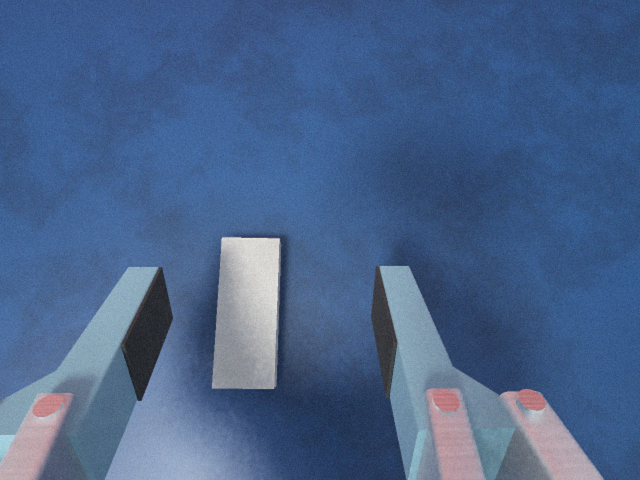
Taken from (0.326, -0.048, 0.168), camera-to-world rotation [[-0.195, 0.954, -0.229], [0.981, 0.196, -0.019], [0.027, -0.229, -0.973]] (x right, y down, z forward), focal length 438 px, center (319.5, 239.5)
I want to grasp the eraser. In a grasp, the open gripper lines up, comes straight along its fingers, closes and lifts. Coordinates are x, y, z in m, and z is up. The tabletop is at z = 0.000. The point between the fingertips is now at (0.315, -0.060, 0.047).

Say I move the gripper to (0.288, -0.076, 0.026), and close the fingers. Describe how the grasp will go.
The fingers miss it, and close on air.

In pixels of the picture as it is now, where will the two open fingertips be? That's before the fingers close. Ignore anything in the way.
(162, 212) and (330, 212)

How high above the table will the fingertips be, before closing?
0.026 m
